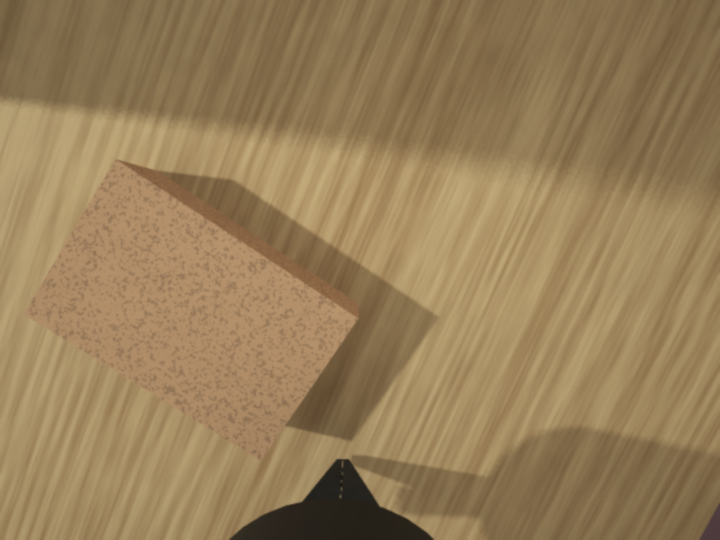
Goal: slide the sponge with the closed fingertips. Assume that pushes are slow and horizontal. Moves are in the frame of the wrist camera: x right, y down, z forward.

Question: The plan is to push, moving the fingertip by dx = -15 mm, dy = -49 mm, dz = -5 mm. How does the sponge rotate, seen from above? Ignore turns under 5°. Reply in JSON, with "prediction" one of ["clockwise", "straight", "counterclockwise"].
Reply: {"prediction": "counterclockwise"}
